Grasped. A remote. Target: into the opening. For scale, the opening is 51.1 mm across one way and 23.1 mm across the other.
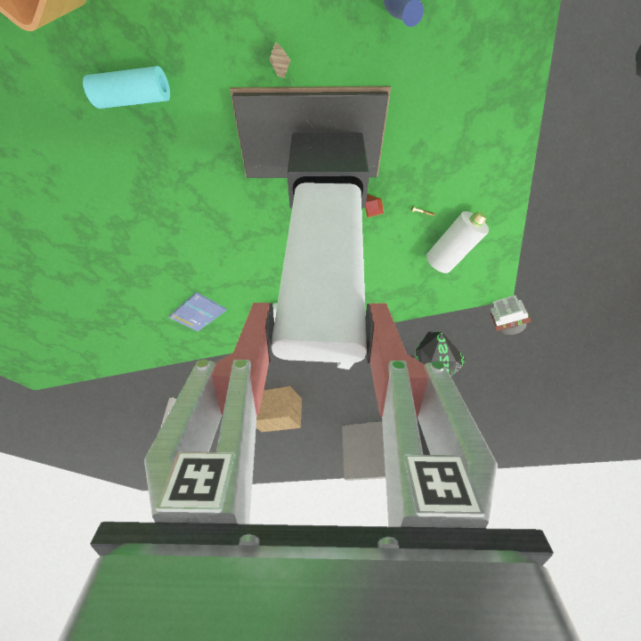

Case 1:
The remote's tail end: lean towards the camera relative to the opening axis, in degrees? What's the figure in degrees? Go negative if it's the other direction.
-2

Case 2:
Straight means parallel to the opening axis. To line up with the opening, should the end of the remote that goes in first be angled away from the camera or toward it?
away

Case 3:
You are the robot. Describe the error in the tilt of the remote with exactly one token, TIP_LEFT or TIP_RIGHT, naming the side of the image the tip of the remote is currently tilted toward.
TIP_RIGHT

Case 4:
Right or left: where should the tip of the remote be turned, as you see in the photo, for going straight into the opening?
left

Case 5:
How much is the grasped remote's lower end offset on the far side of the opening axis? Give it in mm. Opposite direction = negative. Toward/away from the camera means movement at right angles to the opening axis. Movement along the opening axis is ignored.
+2.6

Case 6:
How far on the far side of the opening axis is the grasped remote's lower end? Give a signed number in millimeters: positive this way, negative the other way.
+2.6

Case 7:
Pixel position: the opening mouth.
x=327, y=191

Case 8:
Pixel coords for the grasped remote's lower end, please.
x=327, y=195

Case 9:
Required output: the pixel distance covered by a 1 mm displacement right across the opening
1.4

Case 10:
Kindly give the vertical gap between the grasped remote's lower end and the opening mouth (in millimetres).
1.4

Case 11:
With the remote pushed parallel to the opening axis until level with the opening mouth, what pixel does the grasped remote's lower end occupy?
x=327, y=194

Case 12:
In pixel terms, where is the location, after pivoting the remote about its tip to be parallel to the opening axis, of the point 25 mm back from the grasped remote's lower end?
x=328, y=216

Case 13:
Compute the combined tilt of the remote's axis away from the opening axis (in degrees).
3
